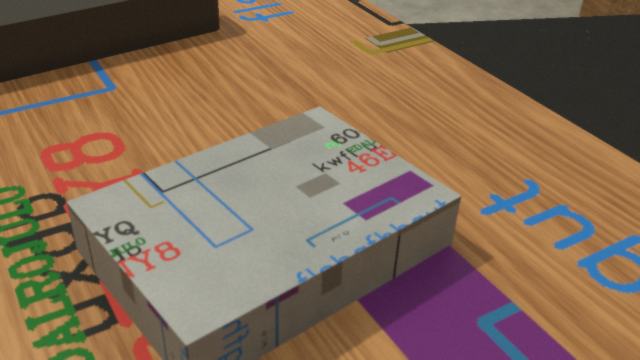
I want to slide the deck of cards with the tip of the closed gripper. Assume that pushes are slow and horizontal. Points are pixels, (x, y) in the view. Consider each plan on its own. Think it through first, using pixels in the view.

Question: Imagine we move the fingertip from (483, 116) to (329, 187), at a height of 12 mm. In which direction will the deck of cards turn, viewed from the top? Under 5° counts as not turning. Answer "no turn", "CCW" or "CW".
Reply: Center of mass: (268, 223)
Looking along the push, its line passes 1 mm left of the center of mass.
That leaves almost no lever to turn it.
Answer: no turn

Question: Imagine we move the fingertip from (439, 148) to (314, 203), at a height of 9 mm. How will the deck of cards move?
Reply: Center of mass: (268, 223)
The line of the push goes through the center of mass.
That leaves almost no lever to turn it.
Answer: It slides along with almost no turn.
